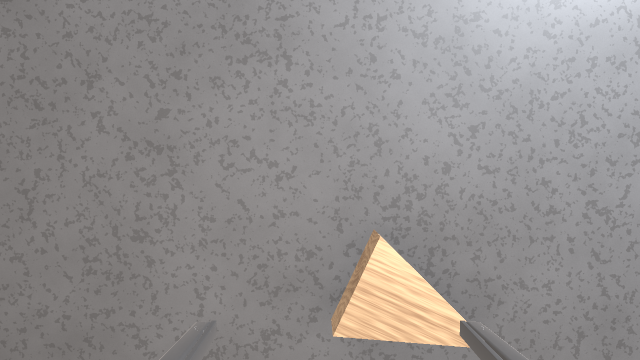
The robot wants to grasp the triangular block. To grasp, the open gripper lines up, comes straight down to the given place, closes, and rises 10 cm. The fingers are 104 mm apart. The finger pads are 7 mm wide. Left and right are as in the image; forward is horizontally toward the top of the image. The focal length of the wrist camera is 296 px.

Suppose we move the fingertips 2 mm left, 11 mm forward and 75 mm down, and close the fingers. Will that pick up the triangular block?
No.

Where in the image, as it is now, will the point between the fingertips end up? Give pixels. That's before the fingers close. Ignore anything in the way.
[326, 252]
